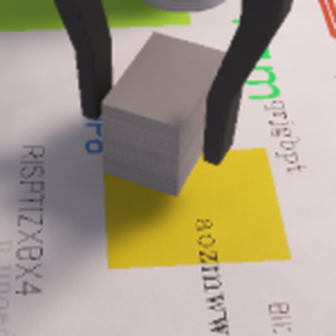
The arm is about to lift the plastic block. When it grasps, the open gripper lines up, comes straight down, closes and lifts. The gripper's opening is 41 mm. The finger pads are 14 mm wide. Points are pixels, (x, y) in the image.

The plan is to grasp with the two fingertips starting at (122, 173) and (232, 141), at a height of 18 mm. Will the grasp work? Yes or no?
No
